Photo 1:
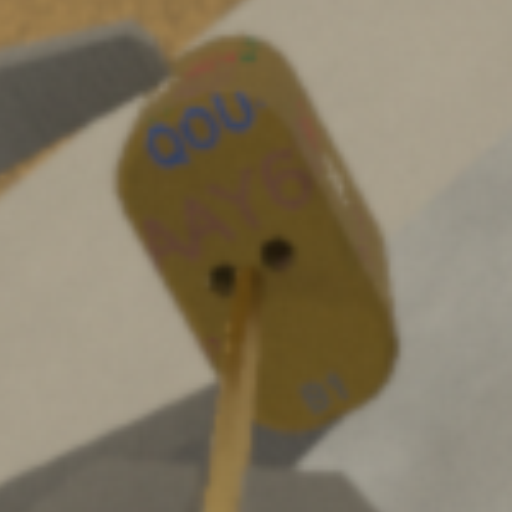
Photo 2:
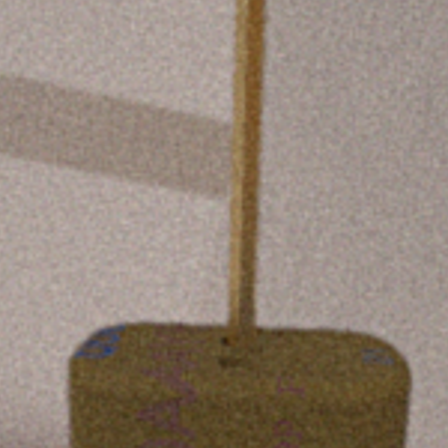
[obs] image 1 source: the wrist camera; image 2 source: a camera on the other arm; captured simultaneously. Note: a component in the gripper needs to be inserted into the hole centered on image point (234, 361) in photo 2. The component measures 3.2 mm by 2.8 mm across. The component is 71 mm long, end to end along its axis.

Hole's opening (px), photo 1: (225, 280)
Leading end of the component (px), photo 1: (249, 278)
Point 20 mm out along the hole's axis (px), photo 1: (214, 350)
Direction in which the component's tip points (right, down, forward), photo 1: [0.06, -0.24, 0.97]
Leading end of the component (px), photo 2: (241, 343)
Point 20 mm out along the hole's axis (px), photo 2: (239, 174)
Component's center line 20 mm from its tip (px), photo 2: (246, 158)
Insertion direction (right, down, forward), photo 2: [-0.03, 0.94, 0.35]
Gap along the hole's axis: 1 mm
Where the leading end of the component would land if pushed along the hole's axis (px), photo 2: (241, 353)
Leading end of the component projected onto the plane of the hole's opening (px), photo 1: (249, 275)
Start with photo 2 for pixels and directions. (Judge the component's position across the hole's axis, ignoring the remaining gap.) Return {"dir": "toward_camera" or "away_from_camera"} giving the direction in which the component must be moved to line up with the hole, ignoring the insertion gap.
{"dir": "toward_camera"}
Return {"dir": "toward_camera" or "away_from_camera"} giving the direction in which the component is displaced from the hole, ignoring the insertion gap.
{"dir": "away_from_camera"}
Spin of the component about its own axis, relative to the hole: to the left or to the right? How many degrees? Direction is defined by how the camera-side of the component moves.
Unclear from this view: somewhere between 37° left and 2° right. A closer look or another angle would help.
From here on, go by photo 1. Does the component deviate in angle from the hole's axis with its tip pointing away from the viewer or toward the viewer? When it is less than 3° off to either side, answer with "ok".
ok
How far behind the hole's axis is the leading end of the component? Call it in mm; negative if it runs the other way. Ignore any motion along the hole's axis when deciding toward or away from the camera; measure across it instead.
-1
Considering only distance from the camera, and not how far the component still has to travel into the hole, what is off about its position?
It is too close to the camera
